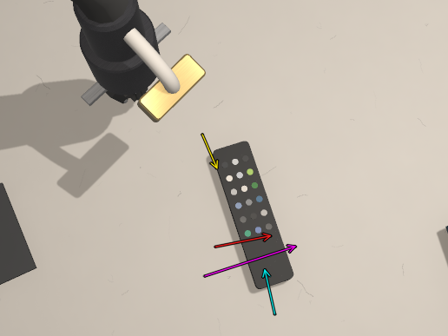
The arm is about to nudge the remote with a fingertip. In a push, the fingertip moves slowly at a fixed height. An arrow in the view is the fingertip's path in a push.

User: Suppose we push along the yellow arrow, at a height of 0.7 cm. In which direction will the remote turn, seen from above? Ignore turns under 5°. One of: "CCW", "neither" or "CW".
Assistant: neither
